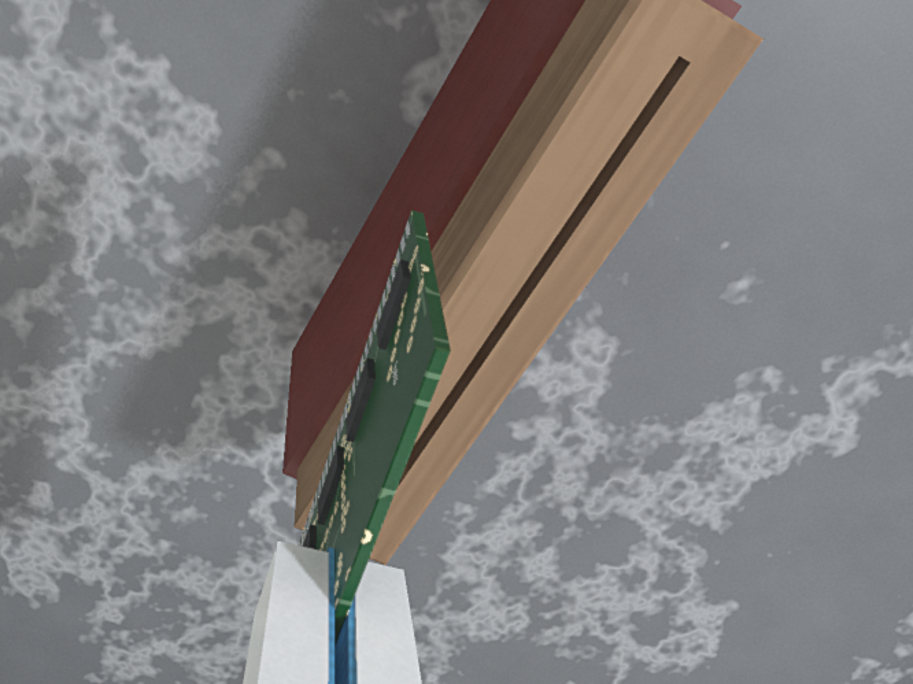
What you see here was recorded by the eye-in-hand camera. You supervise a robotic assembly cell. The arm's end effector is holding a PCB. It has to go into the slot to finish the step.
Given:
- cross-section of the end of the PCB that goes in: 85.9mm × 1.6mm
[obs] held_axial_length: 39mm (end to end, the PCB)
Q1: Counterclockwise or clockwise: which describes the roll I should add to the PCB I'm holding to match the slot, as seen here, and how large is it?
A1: Clockwise, 12°.

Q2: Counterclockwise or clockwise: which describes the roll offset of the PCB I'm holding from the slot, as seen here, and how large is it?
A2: Counterclockwise, 12°.

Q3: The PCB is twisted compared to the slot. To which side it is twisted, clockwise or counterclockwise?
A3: Counterclockwise

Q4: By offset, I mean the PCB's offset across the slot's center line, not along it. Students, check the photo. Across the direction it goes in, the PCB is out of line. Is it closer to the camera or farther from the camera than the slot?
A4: Farther

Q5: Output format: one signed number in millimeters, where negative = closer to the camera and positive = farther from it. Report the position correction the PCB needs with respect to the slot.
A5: -12.3

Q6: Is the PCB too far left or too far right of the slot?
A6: left

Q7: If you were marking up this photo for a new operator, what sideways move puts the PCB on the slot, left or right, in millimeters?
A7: Right, 31.0 mm

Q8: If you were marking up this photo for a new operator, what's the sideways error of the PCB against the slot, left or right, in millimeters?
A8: Left, 31.0 mm
